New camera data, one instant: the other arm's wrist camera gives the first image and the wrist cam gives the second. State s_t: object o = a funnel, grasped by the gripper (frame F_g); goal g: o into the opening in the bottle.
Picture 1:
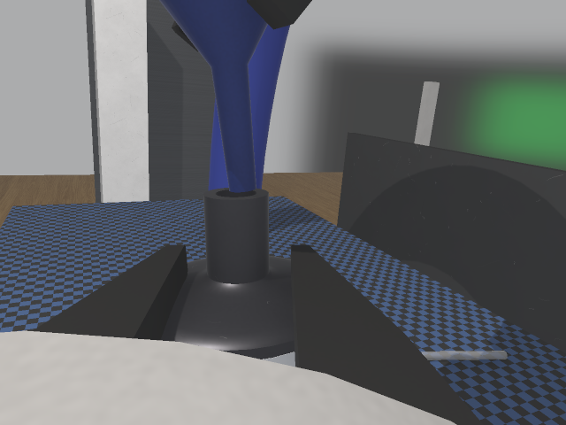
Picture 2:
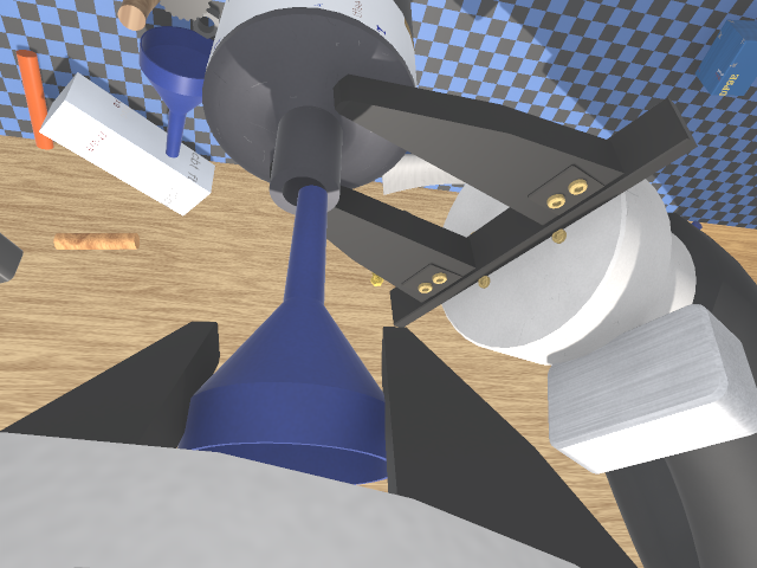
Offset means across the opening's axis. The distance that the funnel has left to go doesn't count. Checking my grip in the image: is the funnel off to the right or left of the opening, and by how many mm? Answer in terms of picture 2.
Right, 2 mm

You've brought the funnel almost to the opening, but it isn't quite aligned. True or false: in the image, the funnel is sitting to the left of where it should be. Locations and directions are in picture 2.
False

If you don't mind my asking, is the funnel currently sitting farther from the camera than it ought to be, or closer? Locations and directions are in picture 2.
closer

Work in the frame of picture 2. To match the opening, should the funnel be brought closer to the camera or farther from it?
Farther

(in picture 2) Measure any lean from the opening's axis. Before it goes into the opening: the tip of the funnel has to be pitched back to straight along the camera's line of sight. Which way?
Away from the lens
